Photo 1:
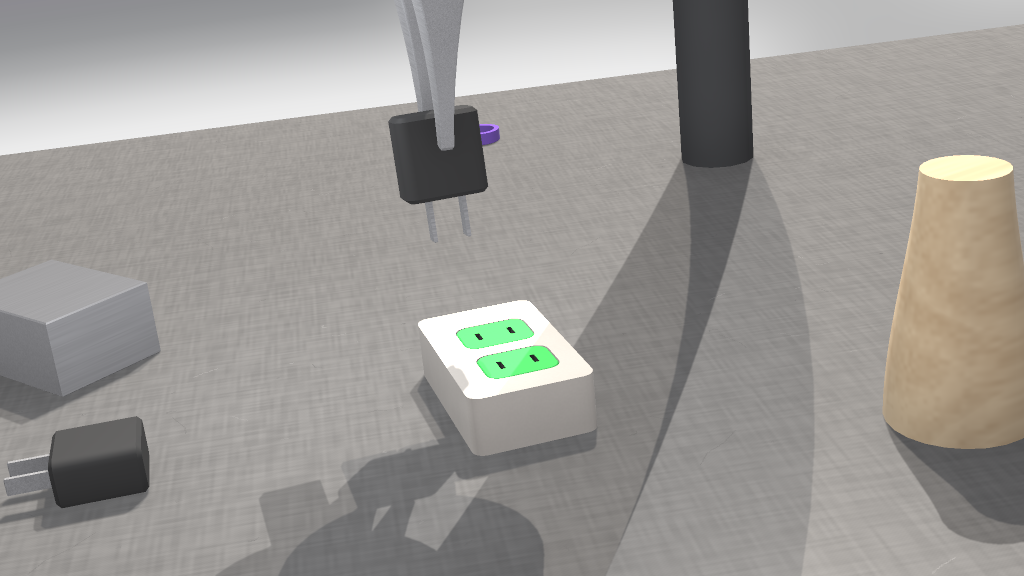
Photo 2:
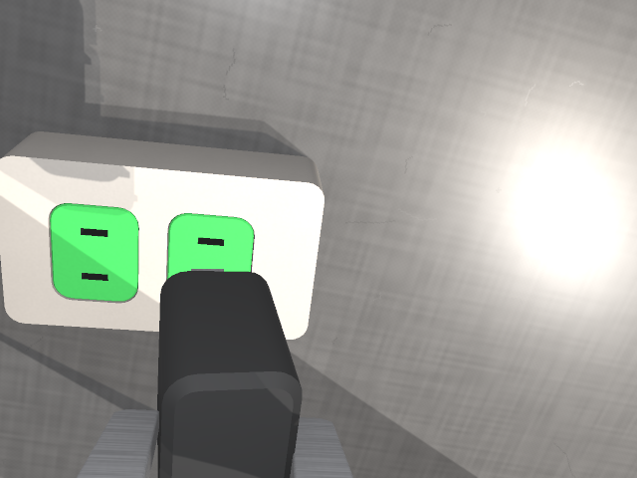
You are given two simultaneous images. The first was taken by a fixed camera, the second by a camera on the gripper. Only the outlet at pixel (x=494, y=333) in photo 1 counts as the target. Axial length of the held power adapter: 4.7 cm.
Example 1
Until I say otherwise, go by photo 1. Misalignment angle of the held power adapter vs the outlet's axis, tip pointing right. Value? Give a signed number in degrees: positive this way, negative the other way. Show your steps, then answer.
Tip at (451, 238)
30 mm back along its center line: (438, 158)
If it were straight, that would be at (442, 160)
The difference has a component of 3.0 px left
At about 2.75 px/mm, that's 3.0 / 2.75 = 1.1 mm
Its rear end leans asin(1.1 / 30) = 2° that way, so its tip points right
Answer: 2

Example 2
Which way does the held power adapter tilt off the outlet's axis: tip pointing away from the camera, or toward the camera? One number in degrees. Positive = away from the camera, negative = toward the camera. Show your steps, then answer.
If it were straight, the held power adapter would be seen about 71° from end-on
It's seen about 80° from end-on
Its rear end leans 80 - 71 = 9° away from the camera, so its tip points toward the camera
Answer: -9

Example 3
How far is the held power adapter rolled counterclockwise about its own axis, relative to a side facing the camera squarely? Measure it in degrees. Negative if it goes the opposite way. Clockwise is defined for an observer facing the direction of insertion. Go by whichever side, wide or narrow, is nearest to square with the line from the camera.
12

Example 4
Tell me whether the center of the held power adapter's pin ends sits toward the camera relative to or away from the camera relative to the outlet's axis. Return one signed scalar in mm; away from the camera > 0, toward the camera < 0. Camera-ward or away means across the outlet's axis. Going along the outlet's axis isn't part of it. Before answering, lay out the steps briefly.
Photo 1: tip at (451, 238), outlet at (494, 333)
Photo 2: tip at (205, 299), outlet at (209, 263)
Let g be the gap along the axis, d the offset away from photo 1's camera, and s the offset to the right in photo 1
s ≈ -12.4 mm
In photo 1 it looks 36.7 mm out along the axis: 0.92 g + 0.39 d = 36.7
In photo 2 it looks 0.4 mm across the axis (right is positive): 0.99 d - 0.14 s = 0.4
Solving: g = 40.5 mm, d = -1.3 mm
Answer: -1.3

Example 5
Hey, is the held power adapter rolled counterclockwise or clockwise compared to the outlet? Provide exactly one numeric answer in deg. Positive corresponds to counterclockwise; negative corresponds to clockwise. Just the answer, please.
0
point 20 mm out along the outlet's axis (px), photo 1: (489, 284)
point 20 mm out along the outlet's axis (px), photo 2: (203, 301)
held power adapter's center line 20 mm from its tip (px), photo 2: (213, 357)
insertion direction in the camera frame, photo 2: [-0.08, -0.41, 0.91]
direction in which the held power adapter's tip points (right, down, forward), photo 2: [-0.22, -0.42, 0.88]
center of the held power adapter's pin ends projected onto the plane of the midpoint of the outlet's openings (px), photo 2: (218, 220)
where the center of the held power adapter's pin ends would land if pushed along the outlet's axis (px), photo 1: (462, 338)
